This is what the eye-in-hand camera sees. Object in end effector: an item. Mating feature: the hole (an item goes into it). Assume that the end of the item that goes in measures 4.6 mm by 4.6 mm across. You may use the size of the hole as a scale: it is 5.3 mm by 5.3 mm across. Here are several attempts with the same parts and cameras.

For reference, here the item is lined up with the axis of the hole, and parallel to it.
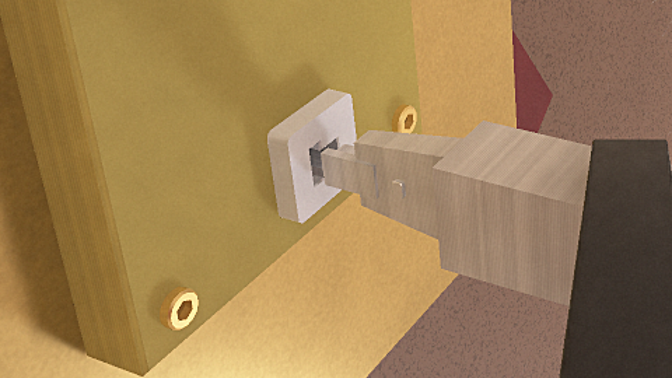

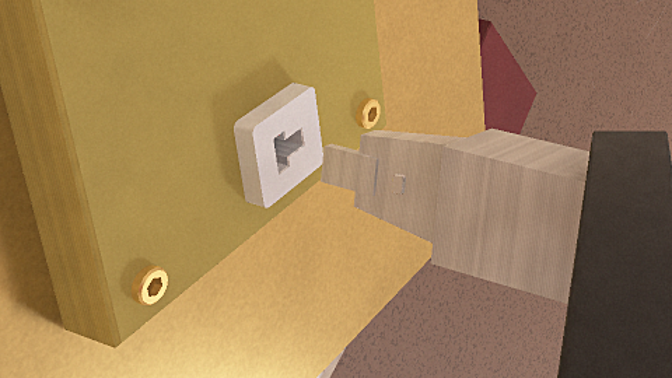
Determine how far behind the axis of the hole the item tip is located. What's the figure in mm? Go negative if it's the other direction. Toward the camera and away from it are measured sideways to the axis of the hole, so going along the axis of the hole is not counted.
-6.7

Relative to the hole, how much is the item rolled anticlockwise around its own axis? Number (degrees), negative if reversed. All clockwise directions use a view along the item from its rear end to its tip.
-18

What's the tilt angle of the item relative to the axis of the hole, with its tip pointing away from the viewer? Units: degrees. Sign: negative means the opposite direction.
0

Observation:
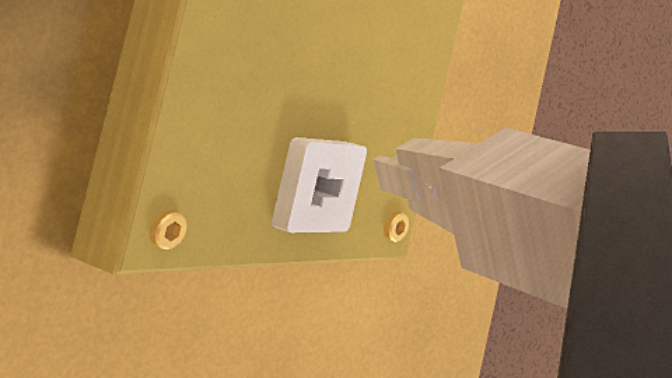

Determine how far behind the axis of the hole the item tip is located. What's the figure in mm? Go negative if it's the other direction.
-2.8

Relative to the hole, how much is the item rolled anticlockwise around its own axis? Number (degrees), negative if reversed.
31

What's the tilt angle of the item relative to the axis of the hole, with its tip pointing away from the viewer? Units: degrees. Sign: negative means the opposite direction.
10

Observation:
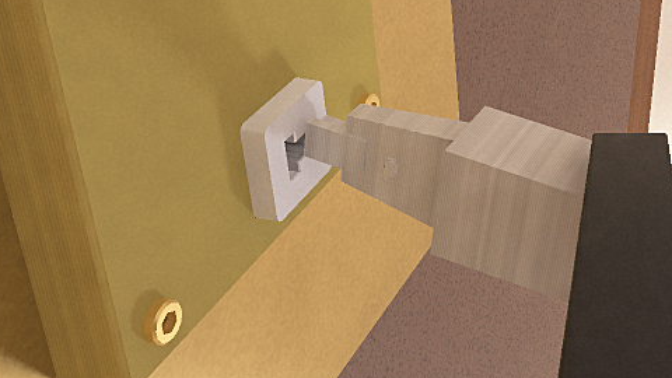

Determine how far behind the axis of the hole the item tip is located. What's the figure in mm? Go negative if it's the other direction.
1.4

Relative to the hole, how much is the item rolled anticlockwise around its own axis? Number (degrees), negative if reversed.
-3

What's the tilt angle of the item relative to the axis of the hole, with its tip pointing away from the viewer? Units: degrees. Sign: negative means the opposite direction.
-5

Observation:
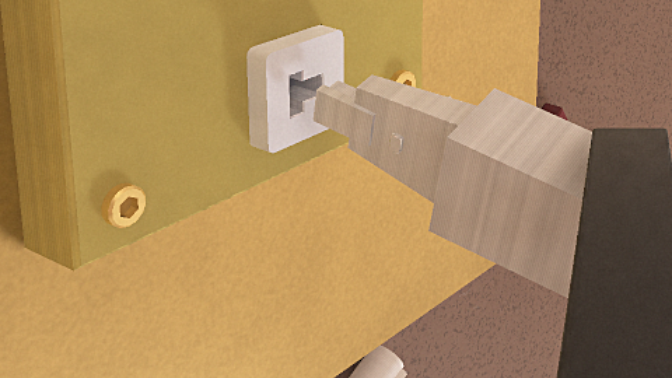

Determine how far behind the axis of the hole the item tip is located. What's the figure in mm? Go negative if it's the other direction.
0.0

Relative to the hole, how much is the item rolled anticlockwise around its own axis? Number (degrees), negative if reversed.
9

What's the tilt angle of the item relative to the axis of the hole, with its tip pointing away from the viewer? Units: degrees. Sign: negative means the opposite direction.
-17
